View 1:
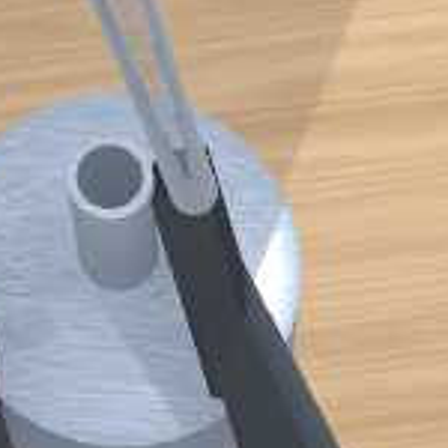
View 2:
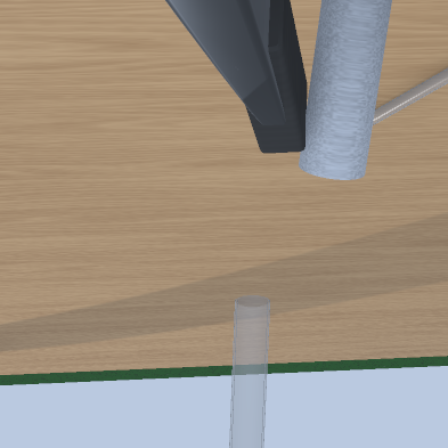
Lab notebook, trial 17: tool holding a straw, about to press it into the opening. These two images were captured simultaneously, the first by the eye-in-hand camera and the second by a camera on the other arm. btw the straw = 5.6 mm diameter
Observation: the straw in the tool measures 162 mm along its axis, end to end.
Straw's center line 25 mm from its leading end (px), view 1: (174, 137)
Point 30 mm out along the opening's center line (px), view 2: (307, 331)
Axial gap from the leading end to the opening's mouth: 20.7 mm
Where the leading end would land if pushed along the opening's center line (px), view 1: (195, 246)
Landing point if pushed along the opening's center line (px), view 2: (268, 179)
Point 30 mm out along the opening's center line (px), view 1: (99, 89)
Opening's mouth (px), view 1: (109, 176)
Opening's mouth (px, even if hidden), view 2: (331, 169)

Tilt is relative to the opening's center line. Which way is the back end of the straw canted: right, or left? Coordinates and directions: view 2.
It's canted right.

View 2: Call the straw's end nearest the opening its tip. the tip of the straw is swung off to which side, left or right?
left
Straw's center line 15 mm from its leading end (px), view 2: (249, 389)

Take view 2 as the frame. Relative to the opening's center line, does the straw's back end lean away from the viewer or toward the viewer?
Toward

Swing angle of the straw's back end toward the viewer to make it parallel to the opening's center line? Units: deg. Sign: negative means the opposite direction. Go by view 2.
-5.4

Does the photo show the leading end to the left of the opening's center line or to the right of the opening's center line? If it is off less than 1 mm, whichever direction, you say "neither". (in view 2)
Left

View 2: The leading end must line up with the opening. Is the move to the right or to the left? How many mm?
Right, 9.9 mm
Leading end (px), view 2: (252, 301)

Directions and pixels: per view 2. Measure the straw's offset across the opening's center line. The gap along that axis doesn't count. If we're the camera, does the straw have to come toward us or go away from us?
away from us

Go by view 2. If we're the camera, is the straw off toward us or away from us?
toward us
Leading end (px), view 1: (193, 191)

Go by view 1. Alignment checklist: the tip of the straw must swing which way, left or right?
left

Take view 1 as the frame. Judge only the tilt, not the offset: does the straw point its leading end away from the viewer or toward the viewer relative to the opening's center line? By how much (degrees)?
Away, 5.6°
